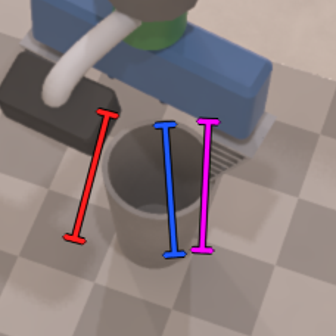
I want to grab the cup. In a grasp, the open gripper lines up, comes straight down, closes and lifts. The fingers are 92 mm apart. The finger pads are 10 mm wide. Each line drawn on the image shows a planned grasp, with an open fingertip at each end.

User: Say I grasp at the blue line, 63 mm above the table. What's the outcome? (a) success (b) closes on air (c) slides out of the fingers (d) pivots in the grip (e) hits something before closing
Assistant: a
